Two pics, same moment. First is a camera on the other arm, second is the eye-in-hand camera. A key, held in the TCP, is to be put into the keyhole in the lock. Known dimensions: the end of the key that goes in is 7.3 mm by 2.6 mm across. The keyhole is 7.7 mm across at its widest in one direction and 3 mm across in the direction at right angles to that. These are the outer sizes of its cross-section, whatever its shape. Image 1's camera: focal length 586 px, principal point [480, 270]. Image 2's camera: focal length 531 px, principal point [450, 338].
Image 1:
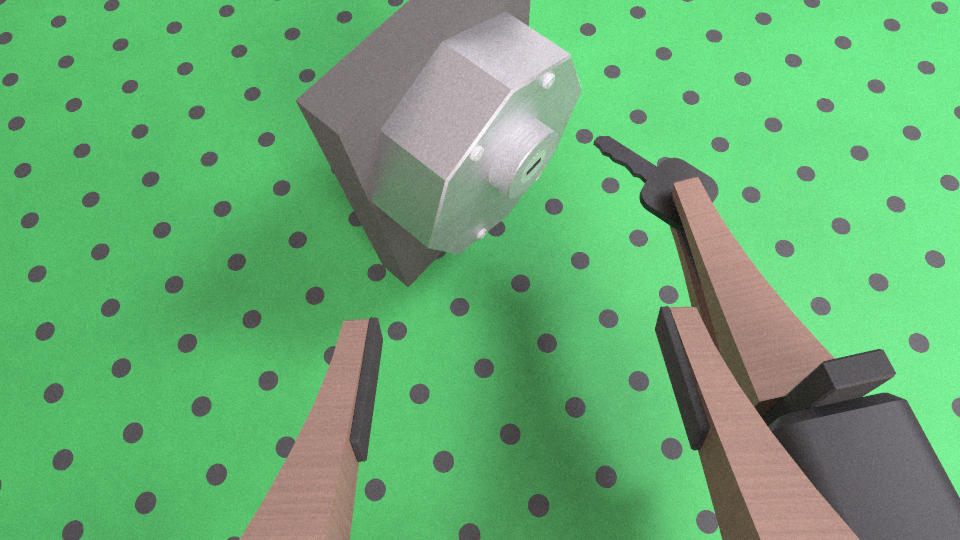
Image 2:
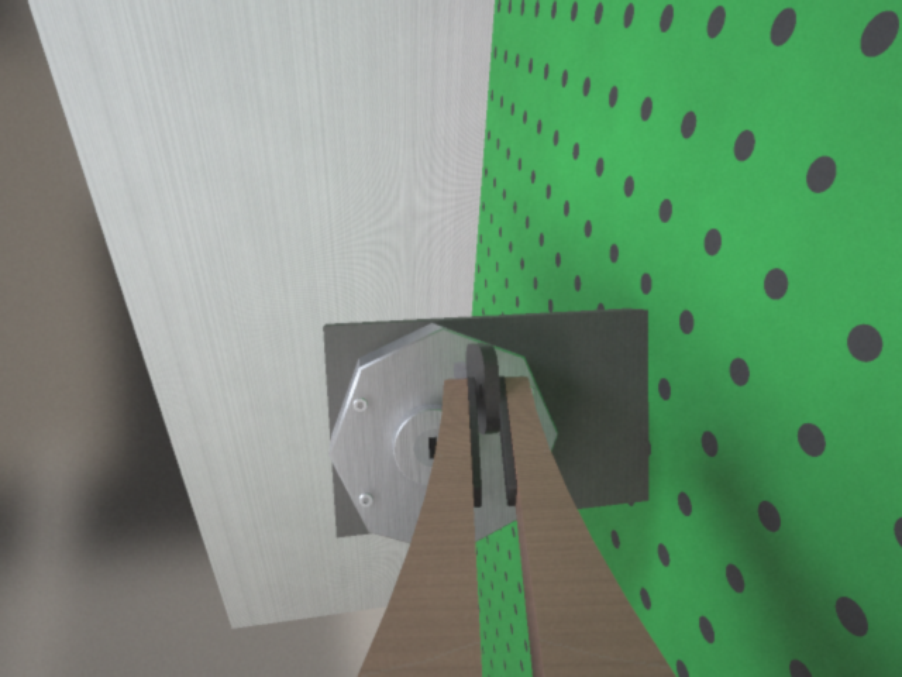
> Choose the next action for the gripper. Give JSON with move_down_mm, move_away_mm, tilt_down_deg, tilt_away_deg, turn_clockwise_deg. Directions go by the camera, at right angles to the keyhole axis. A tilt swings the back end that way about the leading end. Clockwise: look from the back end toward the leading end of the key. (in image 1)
{"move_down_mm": 19.7, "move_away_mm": -20.1, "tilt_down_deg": 2, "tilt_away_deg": -1, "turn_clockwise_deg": 0}

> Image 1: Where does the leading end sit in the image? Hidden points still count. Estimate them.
[595, 140]

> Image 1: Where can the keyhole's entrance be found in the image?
[533, 166]

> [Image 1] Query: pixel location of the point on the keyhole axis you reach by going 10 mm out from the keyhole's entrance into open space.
[556, 183]

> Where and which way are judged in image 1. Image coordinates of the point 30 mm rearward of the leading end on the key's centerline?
[665, 185]

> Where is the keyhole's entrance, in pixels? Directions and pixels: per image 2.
[433, 447]

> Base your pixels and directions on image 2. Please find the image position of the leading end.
[457, 372]

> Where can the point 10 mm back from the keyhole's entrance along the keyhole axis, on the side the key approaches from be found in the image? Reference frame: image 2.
[437, 456]

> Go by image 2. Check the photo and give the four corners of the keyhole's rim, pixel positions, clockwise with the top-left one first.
[428, 437], [436, 436], [437, 458], [429, 459]

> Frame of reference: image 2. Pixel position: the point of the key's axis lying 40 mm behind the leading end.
[486, 389]

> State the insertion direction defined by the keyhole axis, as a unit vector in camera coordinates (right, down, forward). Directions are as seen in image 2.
[-0.17, -0.09, 0.98]

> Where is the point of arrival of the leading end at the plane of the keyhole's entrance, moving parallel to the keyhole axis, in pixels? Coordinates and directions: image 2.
[453, 368]

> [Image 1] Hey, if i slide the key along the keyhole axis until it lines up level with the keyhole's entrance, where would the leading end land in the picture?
[578, 128]
